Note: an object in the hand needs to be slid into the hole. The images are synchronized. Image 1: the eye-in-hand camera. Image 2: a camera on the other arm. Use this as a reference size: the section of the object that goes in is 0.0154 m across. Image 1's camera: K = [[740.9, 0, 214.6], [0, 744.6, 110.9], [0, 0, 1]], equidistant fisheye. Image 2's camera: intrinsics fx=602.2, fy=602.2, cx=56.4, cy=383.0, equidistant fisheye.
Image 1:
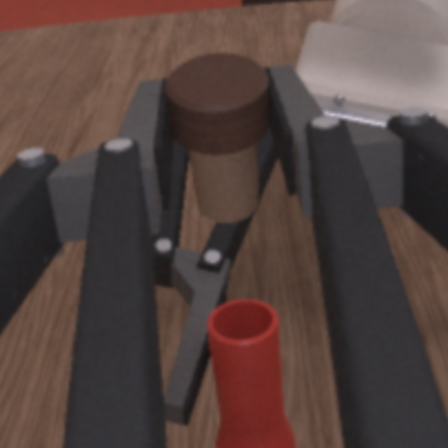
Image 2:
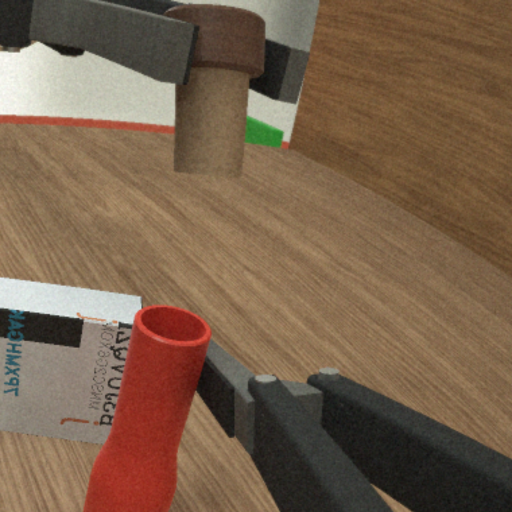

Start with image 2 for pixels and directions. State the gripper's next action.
Tilt the object's rear end 8° right and 10° toward the camera, pivoting on its tip. Shift the object 0.8 mm toward the camera. Then slide it straight in.
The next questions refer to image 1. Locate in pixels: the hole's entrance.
(242, 320)
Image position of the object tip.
(227, 201)
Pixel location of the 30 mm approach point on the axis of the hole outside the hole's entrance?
(232, 223)
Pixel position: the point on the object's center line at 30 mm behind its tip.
(217, 96)
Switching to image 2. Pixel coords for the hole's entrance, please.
(173, 323)
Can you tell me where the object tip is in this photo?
(207, 173)
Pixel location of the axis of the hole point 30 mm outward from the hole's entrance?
(200, 203)
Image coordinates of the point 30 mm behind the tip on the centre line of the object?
(213, 36)
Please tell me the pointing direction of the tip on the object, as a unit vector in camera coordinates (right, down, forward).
[-0.02, 0.92, 0.40]
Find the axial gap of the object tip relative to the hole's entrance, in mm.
36.7 mm
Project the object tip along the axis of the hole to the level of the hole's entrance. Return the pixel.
(174, 322)
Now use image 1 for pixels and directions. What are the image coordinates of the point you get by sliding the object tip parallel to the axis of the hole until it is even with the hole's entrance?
(240, 321)
